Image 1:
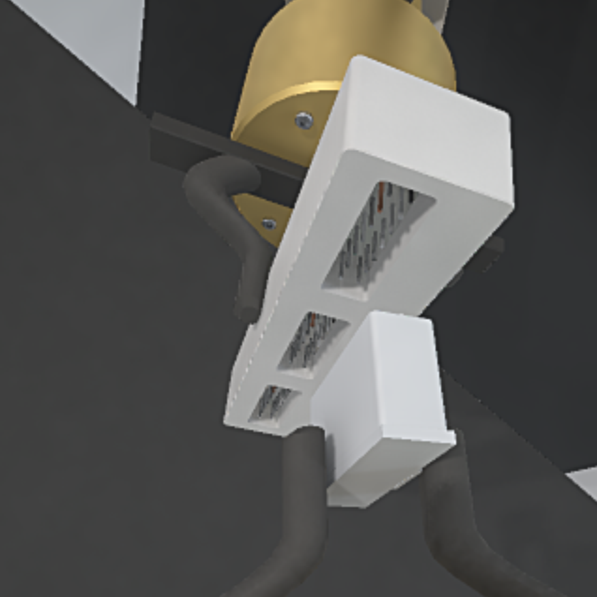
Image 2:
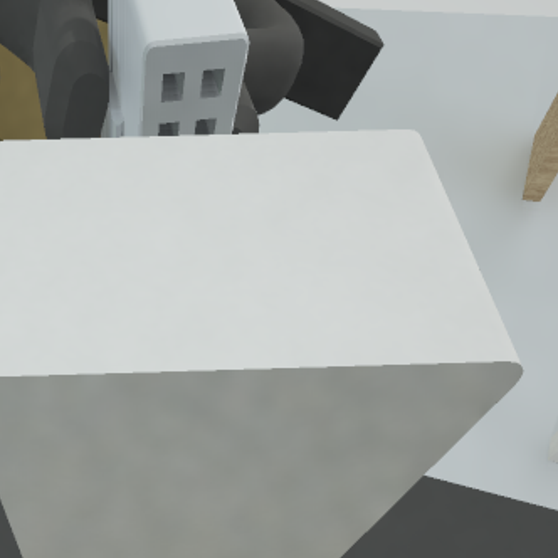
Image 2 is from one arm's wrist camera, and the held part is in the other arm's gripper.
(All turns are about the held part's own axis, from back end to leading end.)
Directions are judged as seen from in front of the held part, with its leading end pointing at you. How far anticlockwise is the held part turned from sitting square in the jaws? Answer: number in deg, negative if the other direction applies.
+20
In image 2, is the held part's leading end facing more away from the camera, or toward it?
Toward
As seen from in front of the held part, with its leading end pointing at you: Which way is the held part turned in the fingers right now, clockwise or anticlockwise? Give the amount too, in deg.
Anticlockwise, 20°
